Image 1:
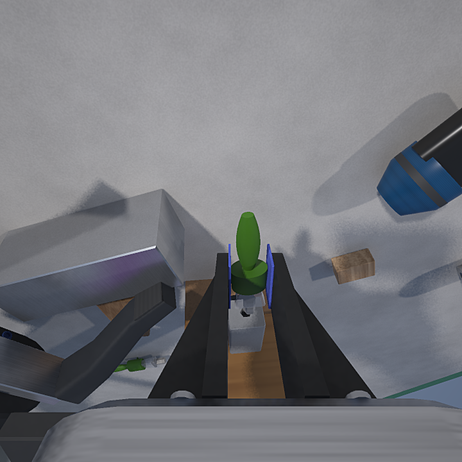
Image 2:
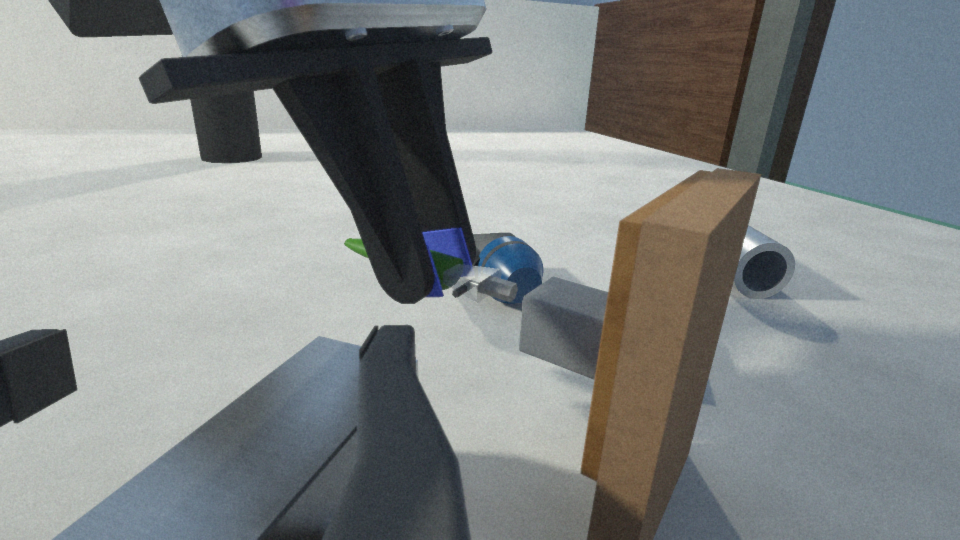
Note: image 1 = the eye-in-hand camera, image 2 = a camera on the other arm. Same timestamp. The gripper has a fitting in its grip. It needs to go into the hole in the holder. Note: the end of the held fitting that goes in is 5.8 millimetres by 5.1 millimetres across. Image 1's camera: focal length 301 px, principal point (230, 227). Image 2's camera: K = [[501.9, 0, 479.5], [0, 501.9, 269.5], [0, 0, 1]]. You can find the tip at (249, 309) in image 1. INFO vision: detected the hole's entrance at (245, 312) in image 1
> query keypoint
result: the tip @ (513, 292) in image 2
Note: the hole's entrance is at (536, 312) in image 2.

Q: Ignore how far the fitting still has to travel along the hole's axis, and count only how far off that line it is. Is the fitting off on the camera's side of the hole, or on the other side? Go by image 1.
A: the camera's side
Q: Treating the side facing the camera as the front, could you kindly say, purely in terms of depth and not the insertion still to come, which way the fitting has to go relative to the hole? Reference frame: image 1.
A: Toward the back
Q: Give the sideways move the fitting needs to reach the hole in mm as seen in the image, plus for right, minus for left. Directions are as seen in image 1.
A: -1.7 mm
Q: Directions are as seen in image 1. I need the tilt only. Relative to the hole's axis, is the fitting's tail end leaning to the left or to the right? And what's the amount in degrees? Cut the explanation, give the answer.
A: 3.0° left
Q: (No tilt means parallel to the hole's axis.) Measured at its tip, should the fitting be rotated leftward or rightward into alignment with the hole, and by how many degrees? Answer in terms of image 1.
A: Leftward, 3.0°
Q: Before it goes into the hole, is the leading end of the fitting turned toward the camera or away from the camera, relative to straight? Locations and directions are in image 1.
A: away
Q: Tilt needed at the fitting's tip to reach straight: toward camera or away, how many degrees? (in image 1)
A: Toward, 1.8°
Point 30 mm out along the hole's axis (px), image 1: (248, 278)
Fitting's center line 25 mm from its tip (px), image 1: (248, 281)
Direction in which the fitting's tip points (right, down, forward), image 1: [0.06, 0.68, 0.73]
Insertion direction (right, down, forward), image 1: [0.00, 0.70, 0.72]
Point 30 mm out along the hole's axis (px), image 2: (451, 284)
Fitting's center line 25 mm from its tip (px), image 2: (443, 271)
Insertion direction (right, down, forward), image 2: [0.83, 0.25, -0.51]
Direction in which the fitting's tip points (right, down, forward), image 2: [0.86, 0.25, -0.45]
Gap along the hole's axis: 8.4 mm
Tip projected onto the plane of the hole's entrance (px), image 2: (538, 300)
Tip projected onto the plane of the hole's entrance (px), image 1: (248, 317)
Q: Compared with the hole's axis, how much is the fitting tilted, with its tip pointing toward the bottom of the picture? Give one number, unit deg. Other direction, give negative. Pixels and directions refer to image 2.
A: -0.6
